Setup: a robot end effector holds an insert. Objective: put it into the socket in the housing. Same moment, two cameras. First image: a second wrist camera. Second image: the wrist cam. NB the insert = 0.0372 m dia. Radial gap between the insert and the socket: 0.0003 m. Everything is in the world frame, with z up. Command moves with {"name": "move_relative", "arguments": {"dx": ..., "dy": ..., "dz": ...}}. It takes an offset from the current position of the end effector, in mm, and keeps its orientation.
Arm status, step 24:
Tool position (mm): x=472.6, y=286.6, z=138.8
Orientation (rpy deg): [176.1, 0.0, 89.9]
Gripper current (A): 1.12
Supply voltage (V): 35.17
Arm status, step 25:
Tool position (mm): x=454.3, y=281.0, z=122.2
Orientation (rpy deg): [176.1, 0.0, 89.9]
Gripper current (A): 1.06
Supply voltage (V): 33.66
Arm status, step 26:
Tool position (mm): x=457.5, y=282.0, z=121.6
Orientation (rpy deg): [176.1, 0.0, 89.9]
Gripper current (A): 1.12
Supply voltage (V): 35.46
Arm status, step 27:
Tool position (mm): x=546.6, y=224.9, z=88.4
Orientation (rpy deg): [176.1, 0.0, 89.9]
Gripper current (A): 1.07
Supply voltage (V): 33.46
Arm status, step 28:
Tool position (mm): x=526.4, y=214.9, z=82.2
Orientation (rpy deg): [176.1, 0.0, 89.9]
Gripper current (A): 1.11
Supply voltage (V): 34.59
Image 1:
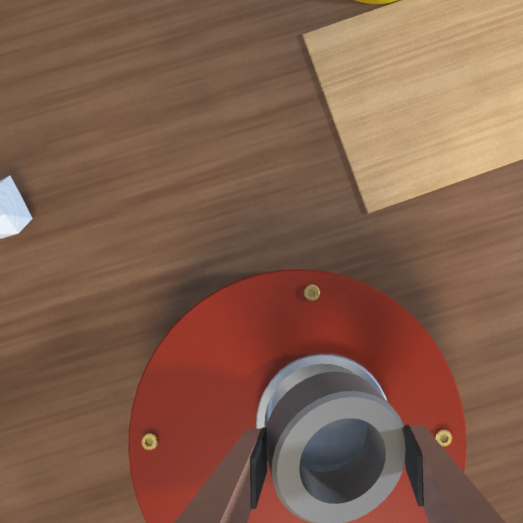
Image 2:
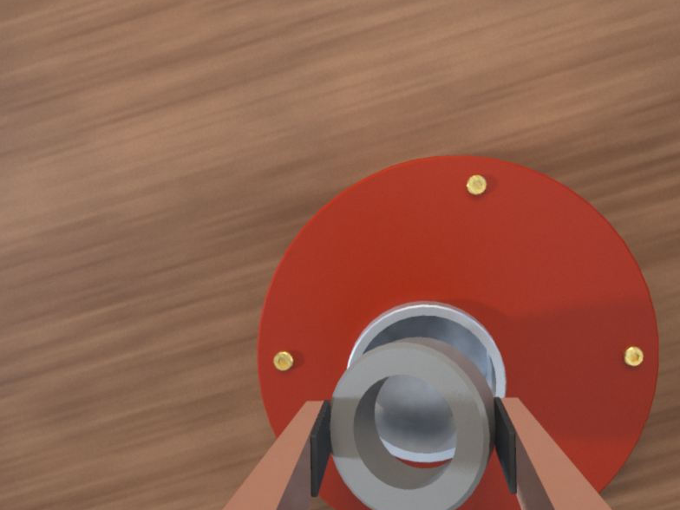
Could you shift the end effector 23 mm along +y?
{"name": "move_relative", "arguments": {"dx": 0.0, "dy": 23.0, "dz": 0.0}}
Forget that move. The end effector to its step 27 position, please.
{"name": "move_relative", "arguments": {"dx": 20.2, "dy": 10.0, "dz": 6.2}}
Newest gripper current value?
1.11 A
